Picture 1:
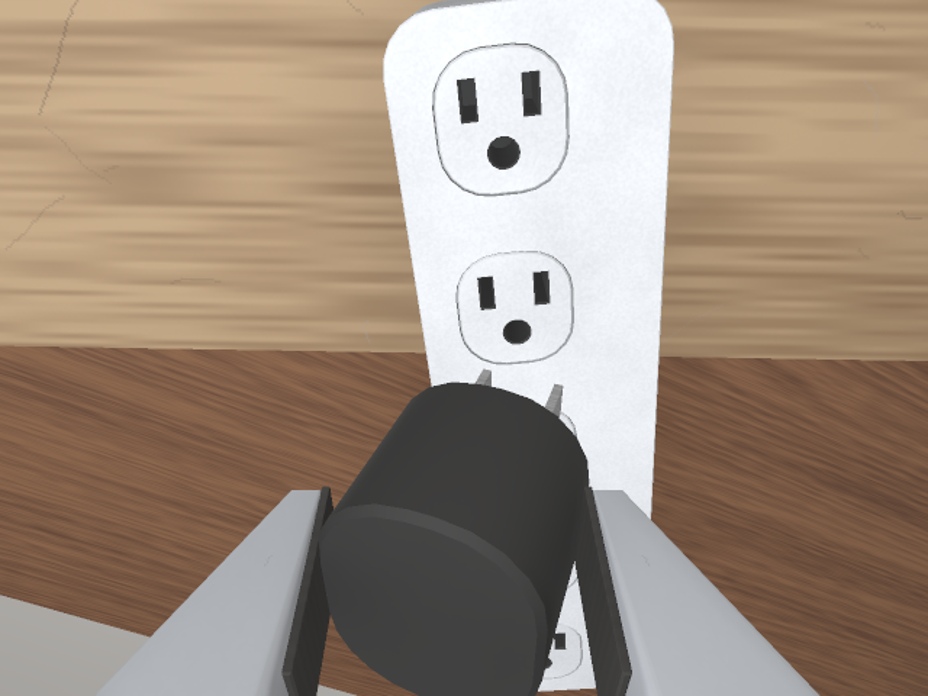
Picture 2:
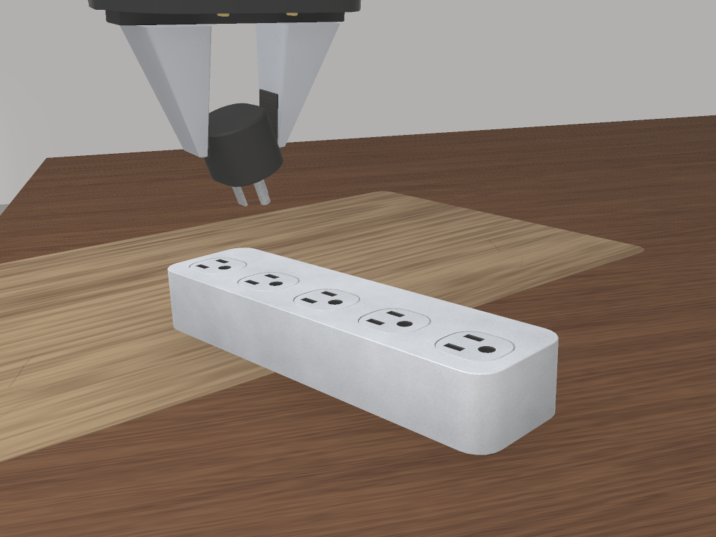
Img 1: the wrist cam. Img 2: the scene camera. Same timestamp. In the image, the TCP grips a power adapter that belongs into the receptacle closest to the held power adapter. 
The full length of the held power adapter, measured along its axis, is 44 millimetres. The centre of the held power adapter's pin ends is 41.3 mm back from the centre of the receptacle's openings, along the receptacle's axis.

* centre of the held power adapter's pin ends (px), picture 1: (521, 413)
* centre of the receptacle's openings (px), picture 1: (515, 310)
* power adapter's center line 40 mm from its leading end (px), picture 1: (436, 596)
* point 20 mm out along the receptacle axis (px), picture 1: (521, 354)
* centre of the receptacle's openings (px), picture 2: (268, 281)
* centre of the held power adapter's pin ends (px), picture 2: (259, 200)
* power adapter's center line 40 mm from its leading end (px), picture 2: (231, 126)
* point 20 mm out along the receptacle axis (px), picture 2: (265, 242)
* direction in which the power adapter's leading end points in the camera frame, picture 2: [0.26, 0.81, 0.52]
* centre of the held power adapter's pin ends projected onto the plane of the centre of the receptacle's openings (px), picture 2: (264, 281)
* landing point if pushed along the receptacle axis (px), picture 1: (508, 308)

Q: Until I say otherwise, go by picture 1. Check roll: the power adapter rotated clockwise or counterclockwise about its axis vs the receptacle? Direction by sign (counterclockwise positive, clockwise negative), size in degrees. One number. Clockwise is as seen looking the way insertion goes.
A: -6

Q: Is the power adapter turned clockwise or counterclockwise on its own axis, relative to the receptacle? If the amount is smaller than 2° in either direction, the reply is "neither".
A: clockwise

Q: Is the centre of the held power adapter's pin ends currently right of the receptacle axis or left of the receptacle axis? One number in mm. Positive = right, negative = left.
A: -2

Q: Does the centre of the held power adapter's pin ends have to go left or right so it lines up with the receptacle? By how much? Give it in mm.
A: right, 2 mm

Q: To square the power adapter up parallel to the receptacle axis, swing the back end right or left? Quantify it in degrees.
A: right, 20°

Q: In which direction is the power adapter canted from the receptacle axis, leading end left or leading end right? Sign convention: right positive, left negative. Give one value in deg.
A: 20

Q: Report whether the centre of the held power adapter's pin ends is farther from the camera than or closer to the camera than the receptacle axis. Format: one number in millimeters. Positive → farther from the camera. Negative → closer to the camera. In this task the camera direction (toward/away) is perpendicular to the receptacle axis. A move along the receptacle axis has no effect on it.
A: -1

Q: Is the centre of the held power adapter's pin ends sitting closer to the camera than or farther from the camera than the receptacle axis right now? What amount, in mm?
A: closer, 1 mm

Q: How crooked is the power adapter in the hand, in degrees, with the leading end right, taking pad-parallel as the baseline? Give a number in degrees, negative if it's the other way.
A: 21

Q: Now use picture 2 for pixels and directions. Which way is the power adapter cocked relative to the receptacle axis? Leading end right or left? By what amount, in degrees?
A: right, 15°

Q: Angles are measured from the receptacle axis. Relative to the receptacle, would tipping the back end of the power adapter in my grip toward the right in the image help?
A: Yes
